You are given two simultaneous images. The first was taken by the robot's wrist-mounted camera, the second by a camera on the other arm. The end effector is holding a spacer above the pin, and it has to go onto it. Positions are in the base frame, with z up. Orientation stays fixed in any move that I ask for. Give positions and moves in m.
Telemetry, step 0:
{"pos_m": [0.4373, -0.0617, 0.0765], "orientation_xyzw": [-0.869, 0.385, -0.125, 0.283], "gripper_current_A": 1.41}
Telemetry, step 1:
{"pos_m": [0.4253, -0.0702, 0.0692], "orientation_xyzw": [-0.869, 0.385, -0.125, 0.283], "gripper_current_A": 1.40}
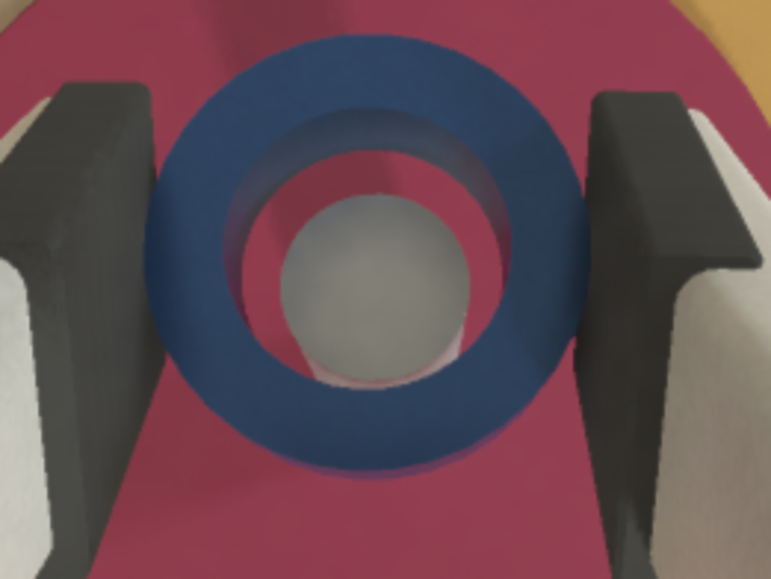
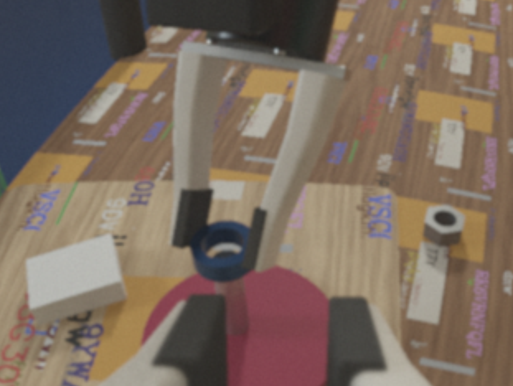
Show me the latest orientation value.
[-0.869, 0.385, -0.125, 0.283]
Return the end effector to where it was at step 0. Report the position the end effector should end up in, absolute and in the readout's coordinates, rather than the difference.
[0.4373, -0.0617, 0.0765]
